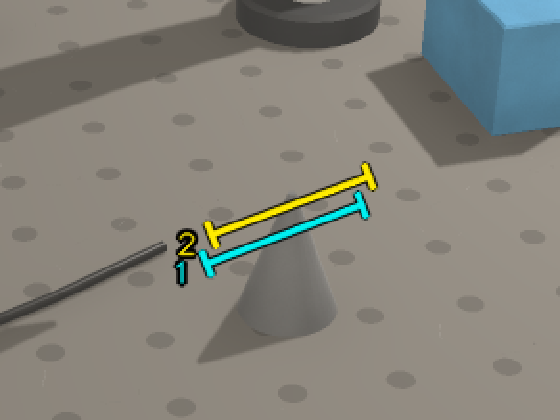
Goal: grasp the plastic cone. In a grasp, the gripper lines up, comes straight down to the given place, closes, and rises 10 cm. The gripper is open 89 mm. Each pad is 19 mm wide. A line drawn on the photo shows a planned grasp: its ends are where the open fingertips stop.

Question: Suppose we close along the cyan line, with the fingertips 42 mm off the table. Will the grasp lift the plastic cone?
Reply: Yes
